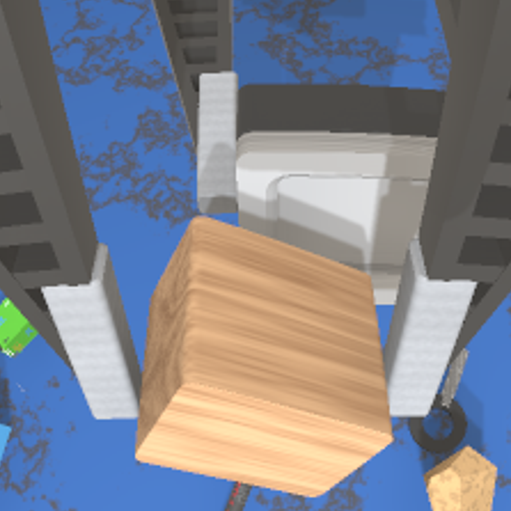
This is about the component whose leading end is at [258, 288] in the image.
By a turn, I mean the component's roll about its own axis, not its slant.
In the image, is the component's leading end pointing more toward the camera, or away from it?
Away
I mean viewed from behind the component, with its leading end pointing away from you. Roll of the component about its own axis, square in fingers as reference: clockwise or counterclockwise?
Clockwise
